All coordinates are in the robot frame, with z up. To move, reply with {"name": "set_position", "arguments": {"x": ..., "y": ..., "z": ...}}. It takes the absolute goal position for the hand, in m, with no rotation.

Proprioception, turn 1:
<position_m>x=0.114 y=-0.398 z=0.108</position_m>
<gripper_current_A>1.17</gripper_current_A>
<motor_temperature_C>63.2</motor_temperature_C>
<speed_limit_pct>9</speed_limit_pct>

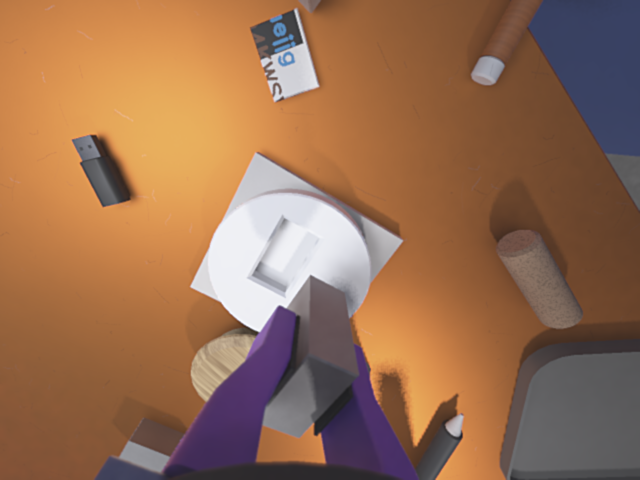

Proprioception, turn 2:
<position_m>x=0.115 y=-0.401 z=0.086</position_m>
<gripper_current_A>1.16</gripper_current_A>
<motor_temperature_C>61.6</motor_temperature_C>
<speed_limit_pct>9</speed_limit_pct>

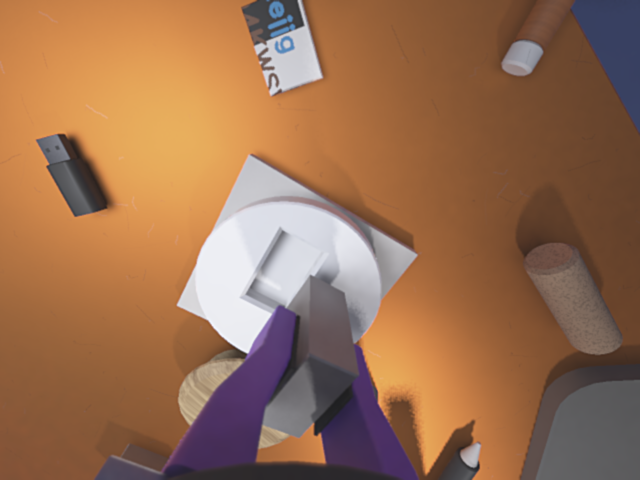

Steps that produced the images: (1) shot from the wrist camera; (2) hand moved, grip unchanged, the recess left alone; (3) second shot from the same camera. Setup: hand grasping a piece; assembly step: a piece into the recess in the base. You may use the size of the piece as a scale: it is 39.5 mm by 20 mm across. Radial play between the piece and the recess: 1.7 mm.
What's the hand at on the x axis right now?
0.115 m

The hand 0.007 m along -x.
{"name": "set_position", "arguments": {"x": 0.108, "y": -0.401, "z": 0.086}}
